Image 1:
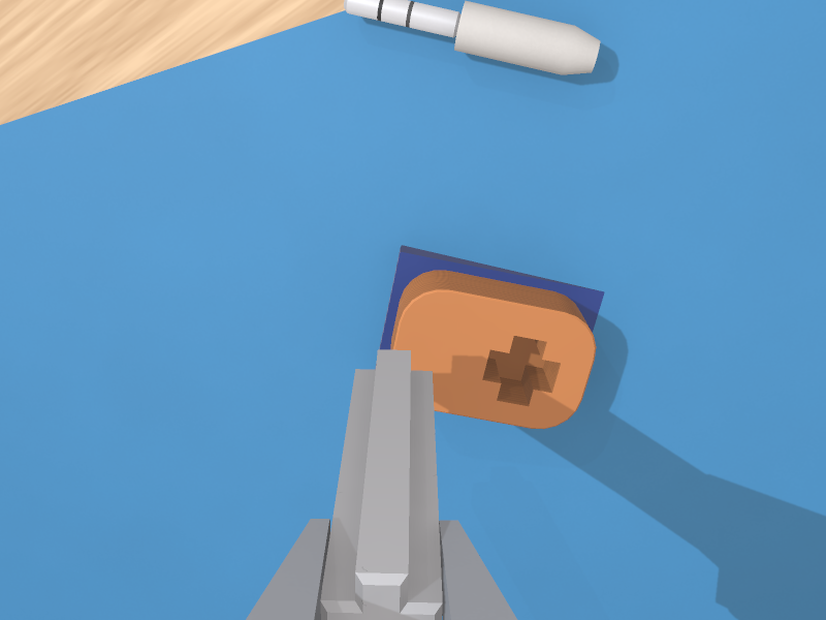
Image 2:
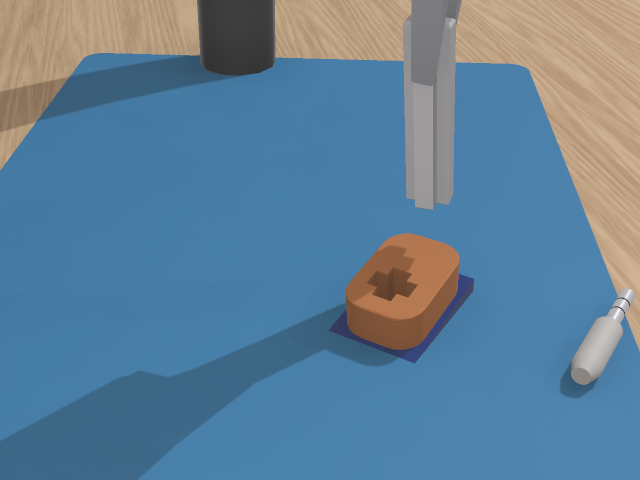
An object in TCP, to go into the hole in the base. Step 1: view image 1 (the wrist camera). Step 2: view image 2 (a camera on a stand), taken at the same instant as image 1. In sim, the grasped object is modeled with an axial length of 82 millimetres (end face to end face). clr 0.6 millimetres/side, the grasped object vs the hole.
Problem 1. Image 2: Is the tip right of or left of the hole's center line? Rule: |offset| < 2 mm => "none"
right

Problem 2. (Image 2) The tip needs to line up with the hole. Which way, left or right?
left

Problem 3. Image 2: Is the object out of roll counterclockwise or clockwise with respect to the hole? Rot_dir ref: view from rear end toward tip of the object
counterclockwise

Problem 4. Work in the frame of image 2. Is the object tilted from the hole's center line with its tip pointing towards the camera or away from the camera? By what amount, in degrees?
towards, 1°

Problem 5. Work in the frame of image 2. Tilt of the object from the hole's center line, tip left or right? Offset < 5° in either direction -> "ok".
ok

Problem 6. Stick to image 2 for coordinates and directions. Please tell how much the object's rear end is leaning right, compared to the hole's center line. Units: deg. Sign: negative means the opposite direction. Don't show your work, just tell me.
-1

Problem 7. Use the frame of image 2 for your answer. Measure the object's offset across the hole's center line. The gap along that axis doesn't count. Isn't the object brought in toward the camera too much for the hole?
No

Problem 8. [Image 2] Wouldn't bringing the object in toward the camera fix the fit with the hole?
Yes
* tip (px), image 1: (393, 382)
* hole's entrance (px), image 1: (521, 371)
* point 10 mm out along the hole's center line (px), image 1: (526, 387)
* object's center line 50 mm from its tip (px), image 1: (387, 503)
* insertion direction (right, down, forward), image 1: [-0.01, -0.35, 0.94]
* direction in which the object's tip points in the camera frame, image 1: [0.00, -0.37, 0.93]
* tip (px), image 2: (429, 198)
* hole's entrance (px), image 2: (392, 283)
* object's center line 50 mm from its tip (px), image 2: (429, 94)
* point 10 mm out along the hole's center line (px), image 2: (391, 265)
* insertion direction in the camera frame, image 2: [0.05, 0.79, 0.62]
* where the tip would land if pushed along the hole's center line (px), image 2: (428, 238)
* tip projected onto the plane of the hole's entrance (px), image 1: (395, 347)
